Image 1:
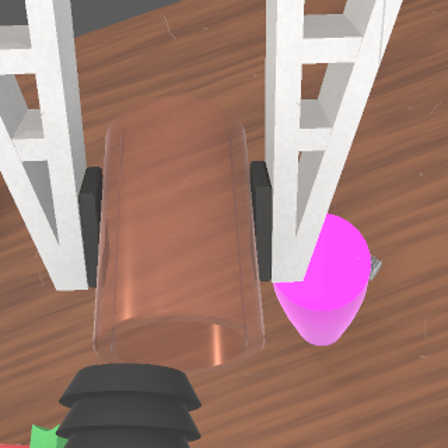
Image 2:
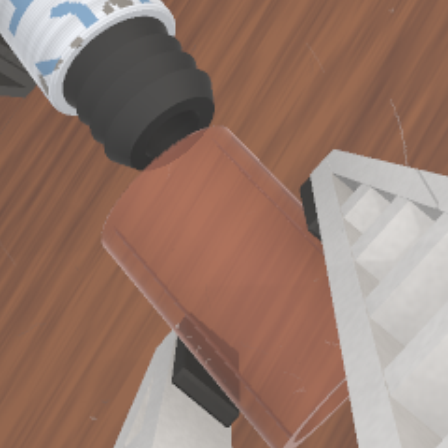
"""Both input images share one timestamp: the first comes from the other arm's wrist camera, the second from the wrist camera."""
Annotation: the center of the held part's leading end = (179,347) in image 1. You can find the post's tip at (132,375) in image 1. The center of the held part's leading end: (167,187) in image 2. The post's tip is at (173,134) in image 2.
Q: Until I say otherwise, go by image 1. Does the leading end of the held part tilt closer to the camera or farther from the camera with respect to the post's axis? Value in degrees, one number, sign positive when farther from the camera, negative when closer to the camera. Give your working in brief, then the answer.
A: Leading end at (179,347)
30 mm back along its center line: (176,156)
If it were straight, that would be at (184,145)
The difference has a component of 10.3 px farther from the camera
At about 3.17 px/mm, that's 10.3 / 3.17 = 3.2 mm
Its rear end leans asin(3.2 / 30) = 6° that way, so its leading end points closer to the camera
=> -6
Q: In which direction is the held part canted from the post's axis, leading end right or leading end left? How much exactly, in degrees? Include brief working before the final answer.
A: Leading end at (179,347)
30 mm back along its center line: (176,156)
If it were straight, that would be at (184,145)
The difference has a component of 7.1 px left
At about 6.48 px/mm, that's 7.1 / 6.48 = 1.1 mm
Its rear end leans asin(1.1 / 30) = 2° that way, so its leading end points right
=> Right, 2°
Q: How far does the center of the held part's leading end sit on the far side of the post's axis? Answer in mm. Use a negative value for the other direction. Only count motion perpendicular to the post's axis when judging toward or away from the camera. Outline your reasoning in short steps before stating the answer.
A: Image 1: leading end at (179,347), post at (132,375)
Image 2: leading end at (167,187), post at (173,134)
Let g be the gap along the axis, d the offset away from image 1's camera, and s the offset to the right in image 1
s ≈ 5.8 mm
In image 1 it looks 3.5 mm out along the axis: 0.98 g - 0.2 d + 0.01 s = 3.5
In image 2 it looks 4.9 mm out along the axis: 0.9 g + 0.42 d + 0.16 s = 4.9
Solving: g = 3.8 mm, d = 1.3 mm
=> 1.3
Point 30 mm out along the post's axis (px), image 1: (144,161)
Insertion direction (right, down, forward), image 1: [-0.01, 0.84, -0.54]
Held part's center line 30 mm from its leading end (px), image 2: (330,367)
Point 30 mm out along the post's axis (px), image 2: (320,317)
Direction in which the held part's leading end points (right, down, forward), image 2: [-0.65, -0.61, 0.44]
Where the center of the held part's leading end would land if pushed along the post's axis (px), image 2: (151,166)
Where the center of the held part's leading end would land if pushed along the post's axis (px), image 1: (178,378)
